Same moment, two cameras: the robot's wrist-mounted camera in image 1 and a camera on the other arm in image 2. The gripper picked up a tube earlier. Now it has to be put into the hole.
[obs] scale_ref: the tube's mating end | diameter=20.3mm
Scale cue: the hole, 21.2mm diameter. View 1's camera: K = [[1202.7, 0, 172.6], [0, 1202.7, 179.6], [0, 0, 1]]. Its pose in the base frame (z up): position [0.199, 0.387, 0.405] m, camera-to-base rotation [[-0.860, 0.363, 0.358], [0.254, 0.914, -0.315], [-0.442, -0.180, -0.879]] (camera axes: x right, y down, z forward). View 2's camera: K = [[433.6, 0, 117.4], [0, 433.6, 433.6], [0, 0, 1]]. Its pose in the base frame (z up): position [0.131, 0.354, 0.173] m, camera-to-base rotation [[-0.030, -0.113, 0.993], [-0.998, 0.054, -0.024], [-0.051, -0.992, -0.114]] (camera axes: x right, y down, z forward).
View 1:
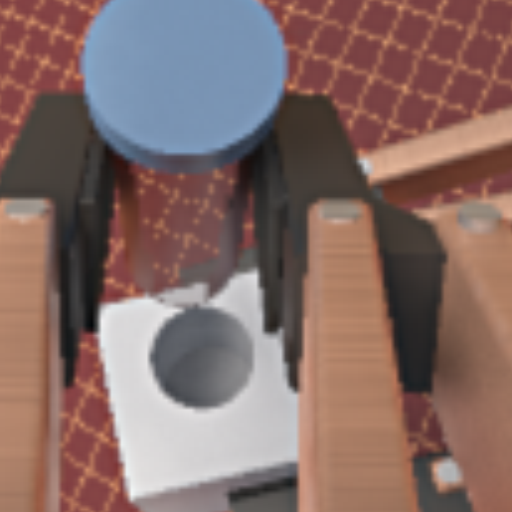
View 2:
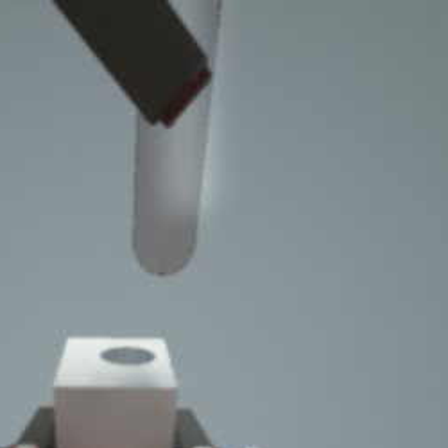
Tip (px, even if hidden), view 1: (182, 266)
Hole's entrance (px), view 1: (202, 356)
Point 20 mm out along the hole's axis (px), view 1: (196, 333)
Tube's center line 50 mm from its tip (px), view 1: (183, 160)
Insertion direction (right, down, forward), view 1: [0.08, 0.36, 0.93]
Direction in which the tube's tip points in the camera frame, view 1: [0.00, 0.37, 0.93]
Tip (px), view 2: (161, 274)
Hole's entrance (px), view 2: (127, 355)
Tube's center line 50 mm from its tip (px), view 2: (174, 84)
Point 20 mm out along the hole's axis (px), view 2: (129, 300)
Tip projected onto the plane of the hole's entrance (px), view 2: (156, 356)
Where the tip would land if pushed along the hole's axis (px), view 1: (192, 306)

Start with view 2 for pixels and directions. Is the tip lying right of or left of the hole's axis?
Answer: Right

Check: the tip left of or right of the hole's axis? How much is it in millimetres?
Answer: Right, 10.6 mm

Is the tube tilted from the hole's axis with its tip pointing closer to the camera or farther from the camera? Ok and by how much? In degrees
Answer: Farther, 4°

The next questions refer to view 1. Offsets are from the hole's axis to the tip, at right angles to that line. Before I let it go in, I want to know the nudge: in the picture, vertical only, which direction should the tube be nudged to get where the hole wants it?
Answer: Down

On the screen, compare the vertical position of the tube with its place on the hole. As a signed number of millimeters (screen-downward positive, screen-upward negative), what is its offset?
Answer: -10.4 mm
